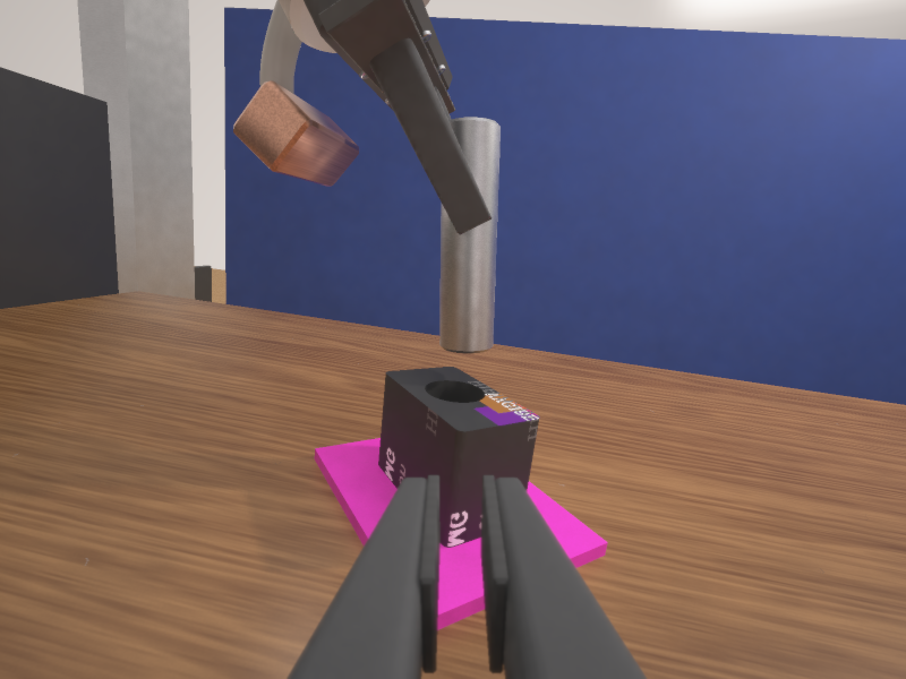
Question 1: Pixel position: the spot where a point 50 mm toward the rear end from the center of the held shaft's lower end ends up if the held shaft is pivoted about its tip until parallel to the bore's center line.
[479, 239]
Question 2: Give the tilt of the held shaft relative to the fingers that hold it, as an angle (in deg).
27 deg
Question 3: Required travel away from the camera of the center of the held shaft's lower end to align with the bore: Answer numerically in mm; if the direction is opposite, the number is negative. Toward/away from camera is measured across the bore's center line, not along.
-17
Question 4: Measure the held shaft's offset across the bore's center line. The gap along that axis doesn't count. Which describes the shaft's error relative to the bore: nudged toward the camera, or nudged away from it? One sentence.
It's nudged away from the camera.
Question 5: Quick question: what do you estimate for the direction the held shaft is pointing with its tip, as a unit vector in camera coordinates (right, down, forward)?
[-0.01, 0.98, 0.21]
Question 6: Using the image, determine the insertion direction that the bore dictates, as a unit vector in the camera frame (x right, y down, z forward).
[-0.11, 0.97, 0.23]
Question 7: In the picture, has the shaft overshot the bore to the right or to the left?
It has overshot to the right.
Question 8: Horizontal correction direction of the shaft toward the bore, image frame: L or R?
L
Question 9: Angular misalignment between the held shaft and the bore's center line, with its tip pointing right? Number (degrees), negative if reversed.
6
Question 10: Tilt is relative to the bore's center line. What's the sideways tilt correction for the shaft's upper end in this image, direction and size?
Right, 6°
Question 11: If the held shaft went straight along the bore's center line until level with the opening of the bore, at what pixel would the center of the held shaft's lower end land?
[462, 379]
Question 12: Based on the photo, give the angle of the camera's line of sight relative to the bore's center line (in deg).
70 deg
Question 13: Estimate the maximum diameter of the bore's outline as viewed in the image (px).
61 px
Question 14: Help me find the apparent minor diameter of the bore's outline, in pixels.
21 px
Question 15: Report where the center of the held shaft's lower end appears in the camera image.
[466, 347]
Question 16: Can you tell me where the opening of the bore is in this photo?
[455, 390]
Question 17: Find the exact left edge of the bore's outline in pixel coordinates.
[425, 387]
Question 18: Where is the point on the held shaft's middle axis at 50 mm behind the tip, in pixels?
[468, 238]
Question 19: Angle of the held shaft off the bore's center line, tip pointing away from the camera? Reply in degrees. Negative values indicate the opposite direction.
-1
